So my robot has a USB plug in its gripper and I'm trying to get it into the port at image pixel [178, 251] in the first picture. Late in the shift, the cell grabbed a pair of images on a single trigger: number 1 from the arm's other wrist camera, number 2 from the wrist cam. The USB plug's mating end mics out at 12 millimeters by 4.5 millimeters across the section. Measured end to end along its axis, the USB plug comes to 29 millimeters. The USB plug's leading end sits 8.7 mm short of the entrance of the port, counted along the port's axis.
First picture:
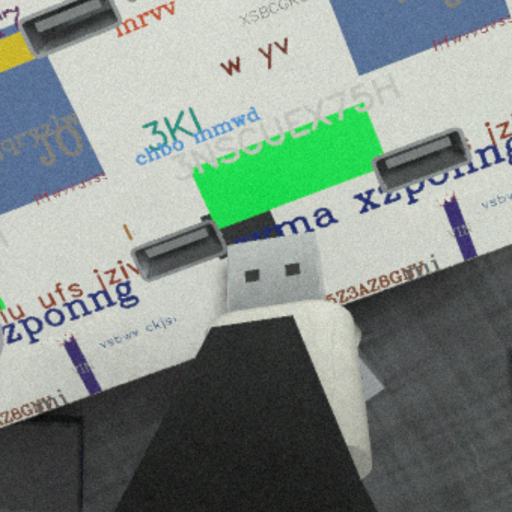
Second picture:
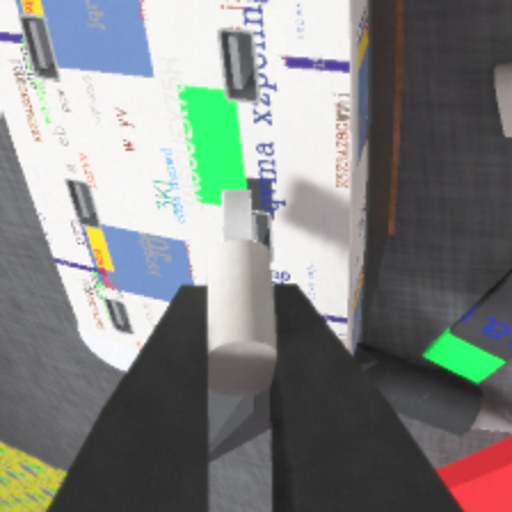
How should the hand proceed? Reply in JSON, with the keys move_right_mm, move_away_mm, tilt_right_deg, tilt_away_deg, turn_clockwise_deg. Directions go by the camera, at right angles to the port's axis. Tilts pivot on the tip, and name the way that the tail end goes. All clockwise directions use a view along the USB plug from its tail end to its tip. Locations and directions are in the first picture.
{"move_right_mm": -13.4, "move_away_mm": 5.6, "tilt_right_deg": 0, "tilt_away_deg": -21, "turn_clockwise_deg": -8}
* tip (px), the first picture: (273, 247)
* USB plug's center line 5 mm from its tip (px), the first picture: (275, 278)
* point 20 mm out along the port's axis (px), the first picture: (170, 335)
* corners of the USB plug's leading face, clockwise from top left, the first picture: (226, 244), (314, 229), (320, 251), (234, 264)
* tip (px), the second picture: (235, 212)
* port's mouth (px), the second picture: (257, 236)
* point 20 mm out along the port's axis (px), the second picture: (222, 316)
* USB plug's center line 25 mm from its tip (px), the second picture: (240, 344)
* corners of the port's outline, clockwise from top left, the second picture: (242, 210), (268, 214), (272, 260), (247, 256)
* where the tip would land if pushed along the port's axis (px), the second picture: (250, 178)
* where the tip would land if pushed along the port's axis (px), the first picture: (270, 216)
